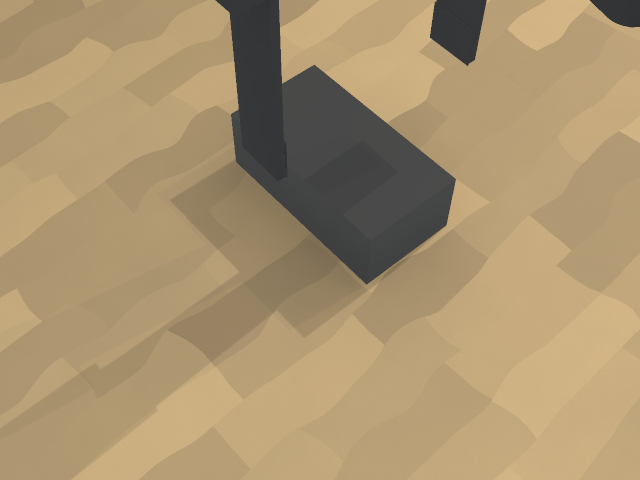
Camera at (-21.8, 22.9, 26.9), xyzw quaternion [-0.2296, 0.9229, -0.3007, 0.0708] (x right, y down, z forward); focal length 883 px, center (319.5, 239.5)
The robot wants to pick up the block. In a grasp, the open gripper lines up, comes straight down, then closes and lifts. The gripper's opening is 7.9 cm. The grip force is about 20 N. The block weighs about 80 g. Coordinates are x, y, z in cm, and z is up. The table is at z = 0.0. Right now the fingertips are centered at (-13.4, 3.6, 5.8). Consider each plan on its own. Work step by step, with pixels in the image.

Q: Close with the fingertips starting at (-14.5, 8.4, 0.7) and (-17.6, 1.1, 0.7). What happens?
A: Open fingertips: (326, 305) and (484, 193)
Their height above the table: 0.7 cm
Way in: clear.
The fingers overlap it by 2.0 cm from their tips.
Width at the pads: 4.1 cm
Once gripped, the pads press on it head-on.
Weight: about 80 g
Center of mass: (339, 170), 3.7 cm horizontally from the middle of where it's gripped
The pads can hold that.
Answer: It's held firmly, and lifts cleanly.

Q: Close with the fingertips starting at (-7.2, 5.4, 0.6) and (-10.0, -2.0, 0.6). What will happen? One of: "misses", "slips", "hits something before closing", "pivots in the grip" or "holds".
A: Open fingertips: (194, 173) and (344, 79)
Their height above the table: 0.6 cm
Way in: clear.
The fingers overlap it by 2.1 cm from their tips.
Width at the pads: 4.1 cm
Once gripped, the pads press on it head-on.
Weight: about 80 g
Center of mass: (339, 170), 3.7 cm horizontally from the middle of where it's gripped
The pads can hold that.
Answer: holds

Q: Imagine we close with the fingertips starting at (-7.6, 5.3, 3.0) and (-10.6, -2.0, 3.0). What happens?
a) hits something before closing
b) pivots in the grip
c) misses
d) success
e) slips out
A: Open fingertips: (196, 133) and (358, 40)
Their height above the table: 3.0 cm
Way in: clear.
Between the pads: nothing. They close 0.3 cm short of it.
Answer: c

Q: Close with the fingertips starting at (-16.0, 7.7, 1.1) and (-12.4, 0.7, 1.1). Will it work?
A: Open fingertips: (373, 301) and (368, 132)
Their height above the table: 1.1 cm
Way in: a finger hits the block at (345, 102).
Answer: No.

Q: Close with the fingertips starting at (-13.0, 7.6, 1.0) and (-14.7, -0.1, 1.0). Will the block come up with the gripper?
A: Open fingertips: (298, 268) and (428, 141)
Their height above the table: 1.0 cm
Way in: clear.
The fingers overlap it by 1.7 cm from their tips.
Width at the pads: 4.4 cm
Once gripped, the pads press on it about 10° from head-on.
Weight: about 80 g
Center of mass: (339, 170), 1.6 cm horizontally from the middle of where it's gripped
The pads can hold that.
Answer: Yes.
